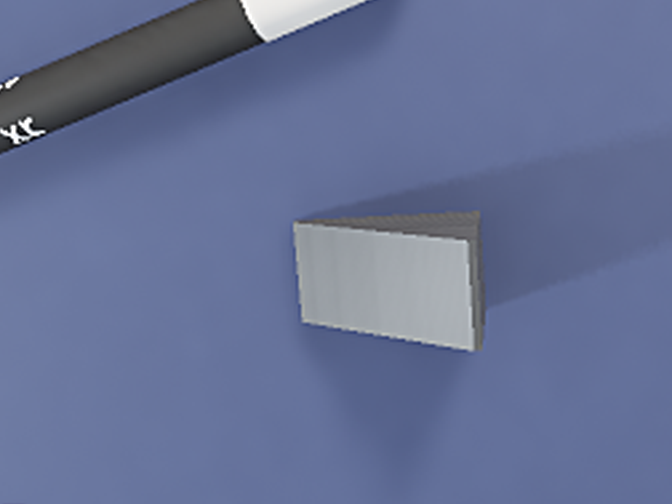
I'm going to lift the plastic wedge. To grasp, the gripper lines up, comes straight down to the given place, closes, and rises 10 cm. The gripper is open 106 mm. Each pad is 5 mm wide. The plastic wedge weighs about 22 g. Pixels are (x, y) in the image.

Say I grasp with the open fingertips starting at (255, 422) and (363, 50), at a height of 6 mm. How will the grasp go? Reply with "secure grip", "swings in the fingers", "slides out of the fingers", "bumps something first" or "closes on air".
slides out of the fingers
